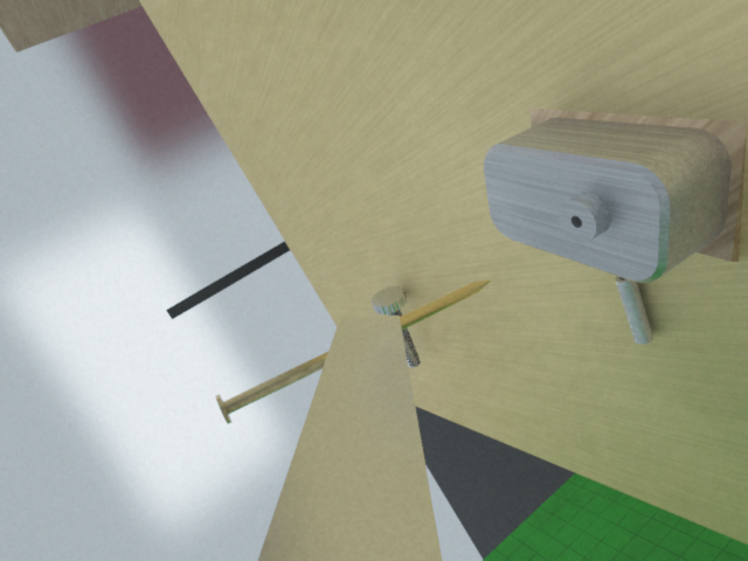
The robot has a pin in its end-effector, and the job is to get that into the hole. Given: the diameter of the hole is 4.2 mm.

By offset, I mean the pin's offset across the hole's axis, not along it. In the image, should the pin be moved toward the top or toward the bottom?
Top
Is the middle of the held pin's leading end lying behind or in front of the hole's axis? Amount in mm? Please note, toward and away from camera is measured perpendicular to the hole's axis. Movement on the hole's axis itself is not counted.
1.2 mm in front
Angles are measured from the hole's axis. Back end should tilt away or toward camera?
toward
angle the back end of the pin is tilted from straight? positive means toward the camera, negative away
-5°
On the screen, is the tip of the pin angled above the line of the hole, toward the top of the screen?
No
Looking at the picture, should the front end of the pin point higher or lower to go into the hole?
higher
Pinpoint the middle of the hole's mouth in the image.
(576, 221)
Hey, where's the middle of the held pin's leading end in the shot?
(490, 280)
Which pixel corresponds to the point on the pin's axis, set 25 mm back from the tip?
(415, 316)
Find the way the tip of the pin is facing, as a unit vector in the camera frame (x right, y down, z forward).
[0.88, -0.39, 0.27]
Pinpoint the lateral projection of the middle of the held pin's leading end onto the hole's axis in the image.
(484, 275)
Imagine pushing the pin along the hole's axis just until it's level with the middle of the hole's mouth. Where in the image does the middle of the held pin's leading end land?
(582, 225)
